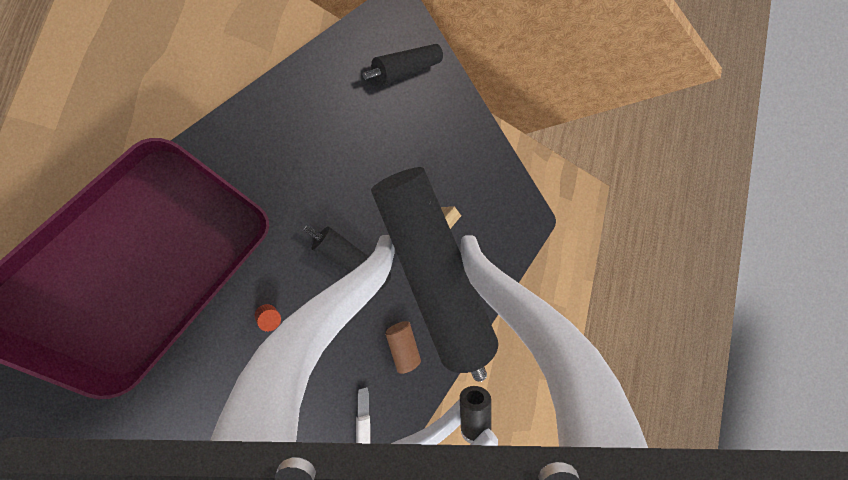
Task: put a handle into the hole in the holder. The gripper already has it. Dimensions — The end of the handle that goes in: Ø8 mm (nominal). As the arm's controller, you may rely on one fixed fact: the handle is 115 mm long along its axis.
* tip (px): (480, 375)
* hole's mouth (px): (475, 397)
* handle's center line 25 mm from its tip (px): (465, 341)
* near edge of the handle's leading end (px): (480, 381)
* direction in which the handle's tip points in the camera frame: [0.36, 0.85, 0.38]
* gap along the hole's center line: 10.1 mm
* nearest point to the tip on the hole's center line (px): (474, 382)
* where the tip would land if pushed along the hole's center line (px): (480, 390)

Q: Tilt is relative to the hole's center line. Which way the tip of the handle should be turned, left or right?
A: It should be turned to the left.

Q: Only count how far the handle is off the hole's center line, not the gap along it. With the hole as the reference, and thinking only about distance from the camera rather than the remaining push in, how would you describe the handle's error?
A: Further from the camera than the target

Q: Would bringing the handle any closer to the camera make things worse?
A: No

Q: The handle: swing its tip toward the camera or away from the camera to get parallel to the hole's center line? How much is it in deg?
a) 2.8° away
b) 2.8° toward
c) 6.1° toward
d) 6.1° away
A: c

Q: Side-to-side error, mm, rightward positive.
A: 2.8 mm
